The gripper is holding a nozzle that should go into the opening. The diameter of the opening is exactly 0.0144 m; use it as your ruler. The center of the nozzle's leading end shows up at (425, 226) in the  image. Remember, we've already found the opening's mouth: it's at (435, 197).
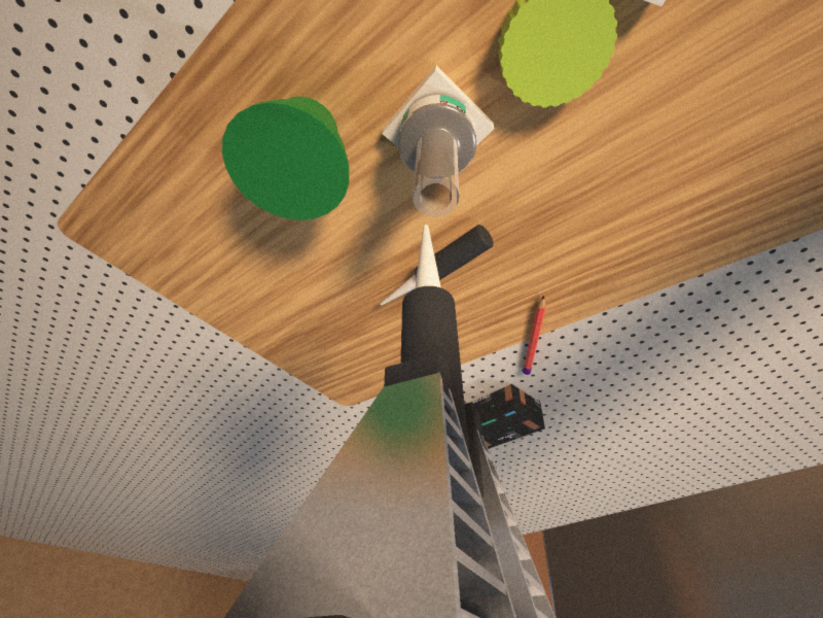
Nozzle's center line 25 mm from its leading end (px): (427, 264)
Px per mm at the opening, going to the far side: 1.9
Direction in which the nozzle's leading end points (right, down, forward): [0.00, -0.71, 0.70]
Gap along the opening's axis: 19.6 mm
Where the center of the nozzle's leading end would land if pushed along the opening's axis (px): (427, 200)
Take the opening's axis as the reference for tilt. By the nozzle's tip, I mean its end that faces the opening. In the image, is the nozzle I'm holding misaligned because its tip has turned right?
No
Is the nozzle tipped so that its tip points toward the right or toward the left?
Its tip points toward the left.
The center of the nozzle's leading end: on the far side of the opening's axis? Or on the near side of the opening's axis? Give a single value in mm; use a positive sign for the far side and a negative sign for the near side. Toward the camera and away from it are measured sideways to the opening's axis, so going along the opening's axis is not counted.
+1.9
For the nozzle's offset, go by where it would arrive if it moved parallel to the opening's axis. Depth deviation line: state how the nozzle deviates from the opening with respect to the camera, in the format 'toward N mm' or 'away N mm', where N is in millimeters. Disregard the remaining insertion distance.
away 1.9 mm
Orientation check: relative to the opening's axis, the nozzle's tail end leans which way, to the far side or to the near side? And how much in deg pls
1° to the near side
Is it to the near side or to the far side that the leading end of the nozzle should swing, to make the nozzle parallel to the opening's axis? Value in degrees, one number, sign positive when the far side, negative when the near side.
-1
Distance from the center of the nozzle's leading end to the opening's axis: 4.3 mm
